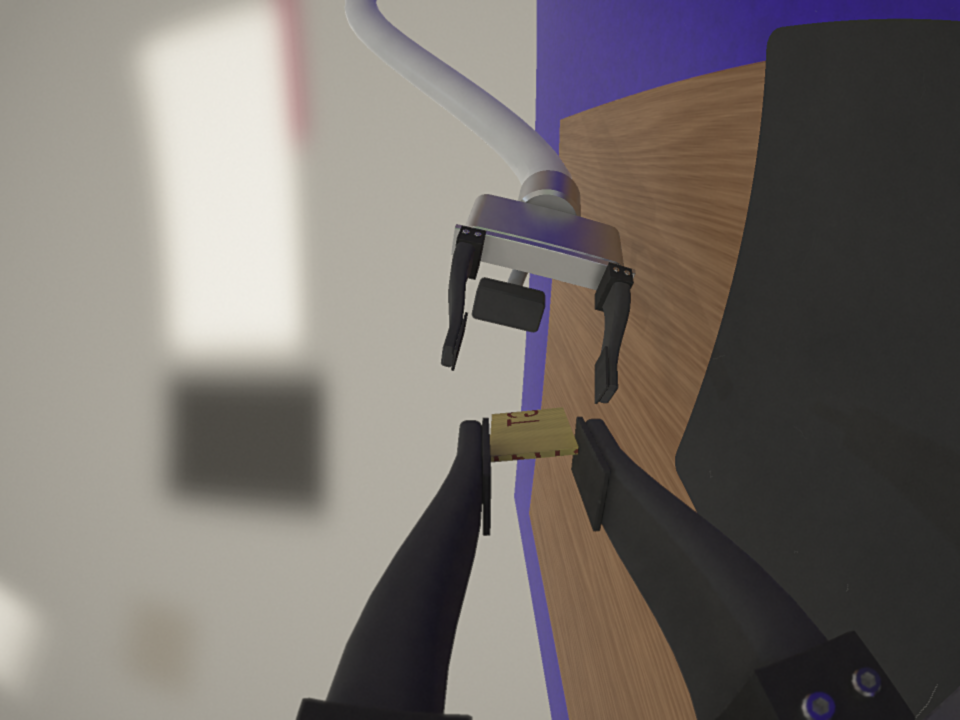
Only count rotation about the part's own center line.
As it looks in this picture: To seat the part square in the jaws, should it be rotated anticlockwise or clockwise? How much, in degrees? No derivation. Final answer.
6.4° clockwise
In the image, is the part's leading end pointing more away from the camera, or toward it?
Away
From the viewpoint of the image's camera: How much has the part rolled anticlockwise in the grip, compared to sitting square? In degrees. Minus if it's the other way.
6.4
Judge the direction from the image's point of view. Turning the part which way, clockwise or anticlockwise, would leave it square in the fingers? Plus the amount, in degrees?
6.4° clockwise
